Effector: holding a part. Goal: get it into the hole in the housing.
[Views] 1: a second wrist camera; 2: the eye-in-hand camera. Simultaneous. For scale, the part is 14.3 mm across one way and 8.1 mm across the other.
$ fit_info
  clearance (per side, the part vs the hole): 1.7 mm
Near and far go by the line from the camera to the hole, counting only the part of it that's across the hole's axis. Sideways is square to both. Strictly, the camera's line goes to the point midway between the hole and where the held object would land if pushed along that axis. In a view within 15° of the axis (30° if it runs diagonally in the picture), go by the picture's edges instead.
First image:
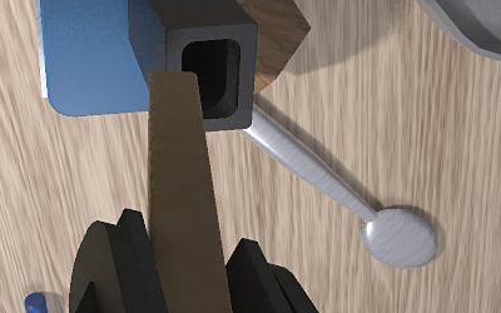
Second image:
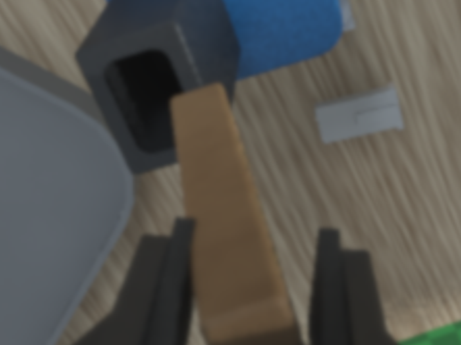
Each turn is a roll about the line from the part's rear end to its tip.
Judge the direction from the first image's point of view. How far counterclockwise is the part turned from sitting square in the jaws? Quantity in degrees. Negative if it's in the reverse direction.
21

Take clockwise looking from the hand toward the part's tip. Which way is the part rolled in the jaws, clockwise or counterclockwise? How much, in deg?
Counterclockwise, 21°

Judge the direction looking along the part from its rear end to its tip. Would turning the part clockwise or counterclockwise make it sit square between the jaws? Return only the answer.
Clockwise

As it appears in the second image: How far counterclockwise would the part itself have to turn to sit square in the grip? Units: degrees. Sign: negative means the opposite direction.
-21
